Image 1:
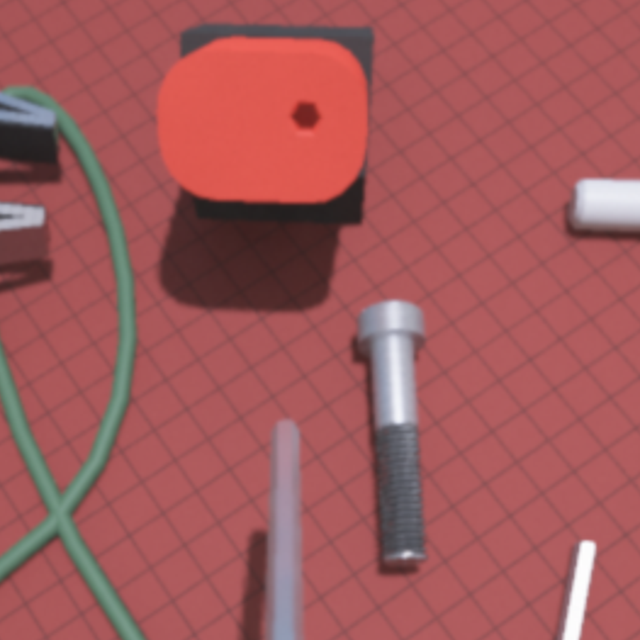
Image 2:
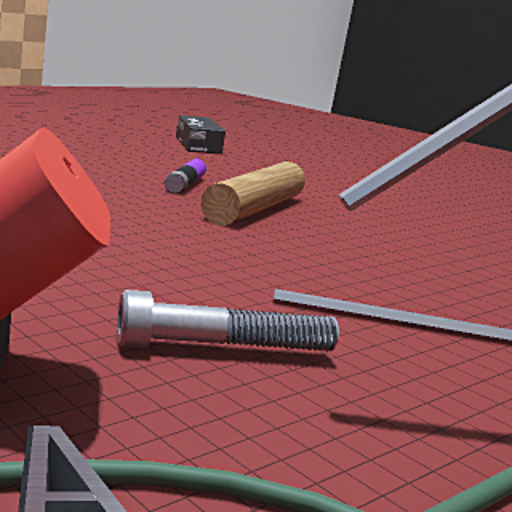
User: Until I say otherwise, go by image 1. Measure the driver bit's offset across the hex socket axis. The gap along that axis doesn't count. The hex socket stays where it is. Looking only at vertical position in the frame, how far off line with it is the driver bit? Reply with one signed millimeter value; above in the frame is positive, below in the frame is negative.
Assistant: -43.2 mm

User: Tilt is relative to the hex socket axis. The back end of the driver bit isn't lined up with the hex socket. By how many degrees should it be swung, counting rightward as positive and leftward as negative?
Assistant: -4°

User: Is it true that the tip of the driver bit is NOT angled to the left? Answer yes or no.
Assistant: no

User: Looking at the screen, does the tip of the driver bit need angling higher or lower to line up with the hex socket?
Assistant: Lower

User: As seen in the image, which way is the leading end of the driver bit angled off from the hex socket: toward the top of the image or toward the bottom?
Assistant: top

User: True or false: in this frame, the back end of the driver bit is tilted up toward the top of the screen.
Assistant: False
